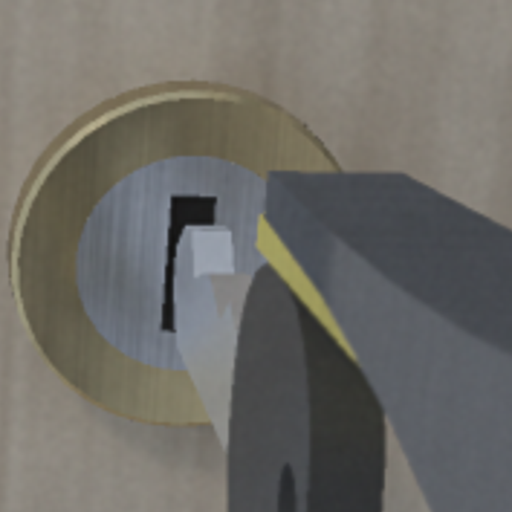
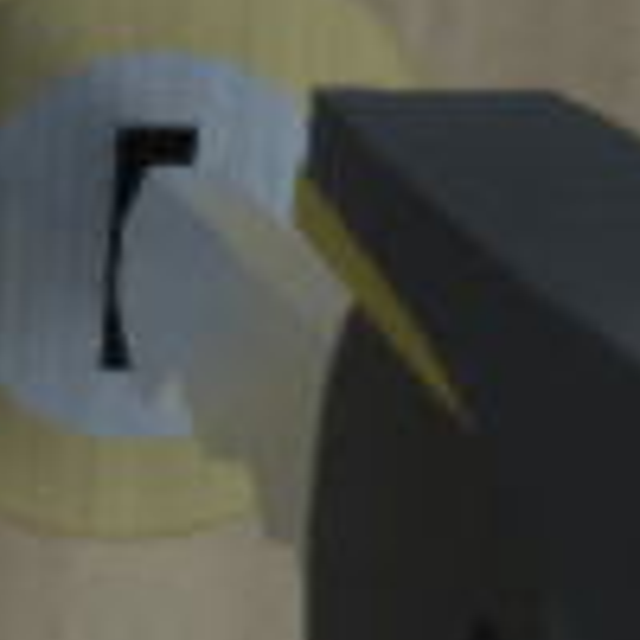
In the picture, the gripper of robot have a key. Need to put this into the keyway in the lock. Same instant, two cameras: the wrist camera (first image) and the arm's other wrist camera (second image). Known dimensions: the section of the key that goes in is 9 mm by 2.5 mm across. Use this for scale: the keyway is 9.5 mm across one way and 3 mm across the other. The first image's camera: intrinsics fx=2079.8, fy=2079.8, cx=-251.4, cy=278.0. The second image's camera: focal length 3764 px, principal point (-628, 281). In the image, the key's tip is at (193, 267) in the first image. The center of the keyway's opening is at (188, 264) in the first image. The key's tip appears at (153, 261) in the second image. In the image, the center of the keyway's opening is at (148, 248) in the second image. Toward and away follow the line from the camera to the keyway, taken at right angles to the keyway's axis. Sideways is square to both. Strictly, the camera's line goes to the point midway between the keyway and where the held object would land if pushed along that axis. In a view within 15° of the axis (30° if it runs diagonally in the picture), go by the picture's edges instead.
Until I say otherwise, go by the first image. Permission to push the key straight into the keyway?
Yes. It's lined up and straight, so guide it straight in.
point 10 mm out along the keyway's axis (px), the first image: (212, 309)
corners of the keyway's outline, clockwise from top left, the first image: (170, 194), (216, 196), (205, 332), (160, 331)
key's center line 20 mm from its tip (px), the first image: (247, 367)
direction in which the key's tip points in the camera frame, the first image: [0.05, -0.29, 0.96]
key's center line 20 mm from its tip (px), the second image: (319, 443)
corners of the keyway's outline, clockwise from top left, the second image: (117, 123), (198, 123), (178, 370), (98, 370)
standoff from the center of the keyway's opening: 1.3 mm
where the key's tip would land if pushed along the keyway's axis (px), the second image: (144, 252)
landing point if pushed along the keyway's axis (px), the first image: (190, 262)

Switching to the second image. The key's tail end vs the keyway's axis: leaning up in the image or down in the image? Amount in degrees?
0 deg

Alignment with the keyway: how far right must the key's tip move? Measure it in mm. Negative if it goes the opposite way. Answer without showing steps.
+0.2
